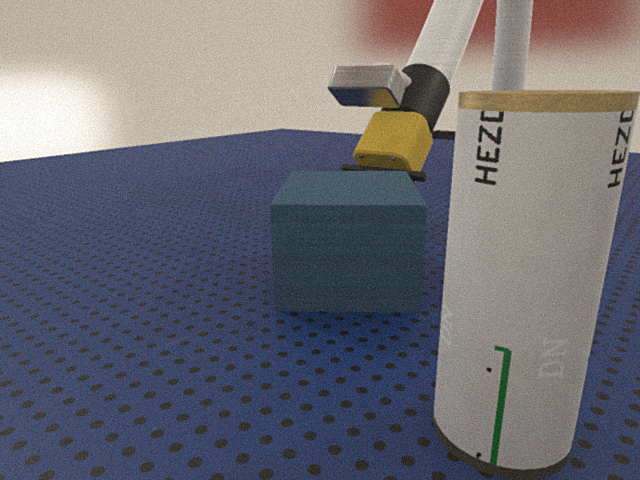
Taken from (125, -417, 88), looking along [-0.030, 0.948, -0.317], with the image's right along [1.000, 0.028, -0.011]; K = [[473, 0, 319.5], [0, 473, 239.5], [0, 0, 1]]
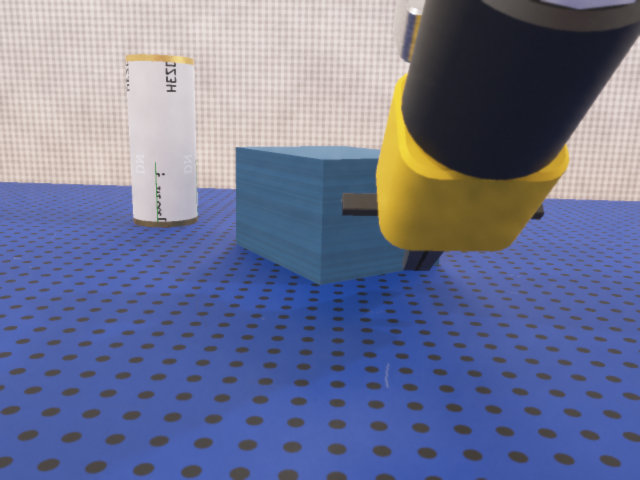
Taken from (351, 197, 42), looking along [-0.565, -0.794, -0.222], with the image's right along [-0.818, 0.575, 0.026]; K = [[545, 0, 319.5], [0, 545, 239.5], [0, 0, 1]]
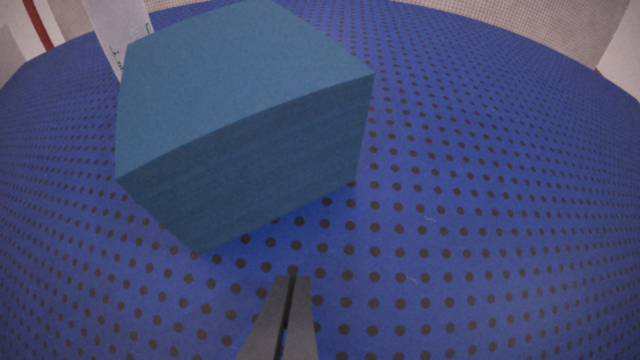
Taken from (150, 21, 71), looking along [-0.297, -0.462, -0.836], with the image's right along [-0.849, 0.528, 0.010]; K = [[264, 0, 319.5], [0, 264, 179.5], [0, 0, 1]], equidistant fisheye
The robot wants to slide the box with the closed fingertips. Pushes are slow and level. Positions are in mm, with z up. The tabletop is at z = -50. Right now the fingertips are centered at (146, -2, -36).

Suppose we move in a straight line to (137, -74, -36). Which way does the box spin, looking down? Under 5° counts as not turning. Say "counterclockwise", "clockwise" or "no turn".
no turn

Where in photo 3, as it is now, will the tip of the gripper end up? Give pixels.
(244, 151)

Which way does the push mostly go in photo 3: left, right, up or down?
up

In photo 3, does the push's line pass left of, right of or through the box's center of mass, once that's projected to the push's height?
Through it

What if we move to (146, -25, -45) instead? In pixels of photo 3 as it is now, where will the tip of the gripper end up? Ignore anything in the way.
(271, 242)

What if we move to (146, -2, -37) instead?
(294, 280)

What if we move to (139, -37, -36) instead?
(269, 206)

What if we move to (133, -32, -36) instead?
(287, 208)
